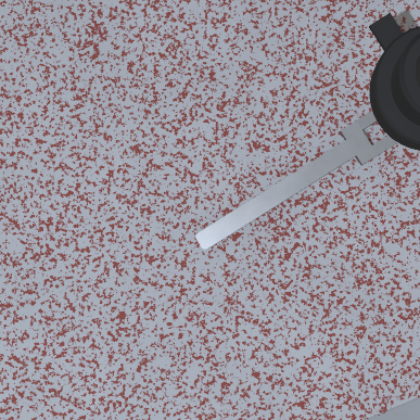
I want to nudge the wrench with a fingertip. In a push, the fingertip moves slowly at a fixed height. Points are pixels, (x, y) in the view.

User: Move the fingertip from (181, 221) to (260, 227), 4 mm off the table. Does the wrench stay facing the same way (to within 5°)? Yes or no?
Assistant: No
